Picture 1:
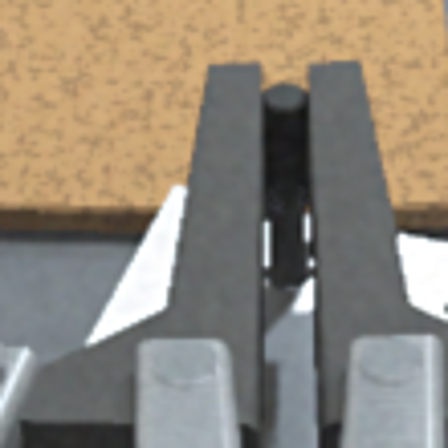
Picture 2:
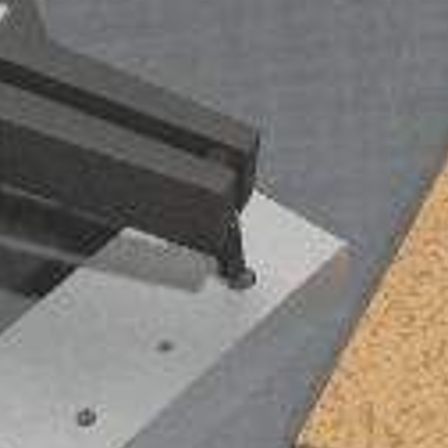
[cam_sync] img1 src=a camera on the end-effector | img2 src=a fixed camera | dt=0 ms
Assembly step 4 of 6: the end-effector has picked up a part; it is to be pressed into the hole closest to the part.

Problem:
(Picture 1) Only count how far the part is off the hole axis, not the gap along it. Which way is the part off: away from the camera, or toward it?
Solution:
toward
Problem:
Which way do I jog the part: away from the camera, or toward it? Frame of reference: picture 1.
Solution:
away
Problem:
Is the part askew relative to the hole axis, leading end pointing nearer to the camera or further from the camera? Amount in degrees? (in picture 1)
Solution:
0.6° nearer
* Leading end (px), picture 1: (287,273)
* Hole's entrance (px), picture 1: (287,272)
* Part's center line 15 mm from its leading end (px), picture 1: (286,178)
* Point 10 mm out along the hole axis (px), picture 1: (286,212)
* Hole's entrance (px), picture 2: (241,278)
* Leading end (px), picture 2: (232,271)
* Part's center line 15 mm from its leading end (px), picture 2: (224,207)
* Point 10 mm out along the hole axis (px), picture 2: (235,236)
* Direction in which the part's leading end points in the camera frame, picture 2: [0.03, 0.77, 0.64]
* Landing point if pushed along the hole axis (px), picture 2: (233,277)
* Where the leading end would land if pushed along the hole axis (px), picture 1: (288,282)
